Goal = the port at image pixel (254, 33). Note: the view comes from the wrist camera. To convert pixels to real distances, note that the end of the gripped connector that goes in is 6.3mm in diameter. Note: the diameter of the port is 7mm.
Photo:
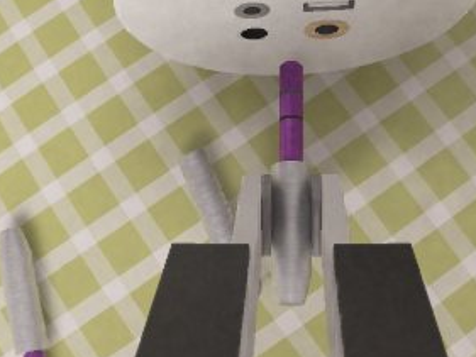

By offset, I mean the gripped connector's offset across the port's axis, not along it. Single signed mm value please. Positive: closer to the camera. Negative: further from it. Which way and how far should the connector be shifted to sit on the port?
16
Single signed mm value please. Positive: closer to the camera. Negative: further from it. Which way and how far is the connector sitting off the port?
-16
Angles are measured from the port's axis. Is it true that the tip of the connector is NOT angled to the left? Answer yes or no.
yes
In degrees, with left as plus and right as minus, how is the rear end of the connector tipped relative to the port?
+4°
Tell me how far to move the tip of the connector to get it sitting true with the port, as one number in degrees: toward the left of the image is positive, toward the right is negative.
4°
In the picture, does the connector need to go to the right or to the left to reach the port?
It needs to go to the left.
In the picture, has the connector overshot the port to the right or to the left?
It has overshot to the right.
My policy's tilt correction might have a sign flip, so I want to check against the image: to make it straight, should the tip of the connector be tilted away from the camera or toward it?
The tip should be tilted toward the camera.
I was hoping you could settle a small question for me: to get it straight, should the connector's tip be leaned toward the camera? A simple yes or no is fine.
Yes
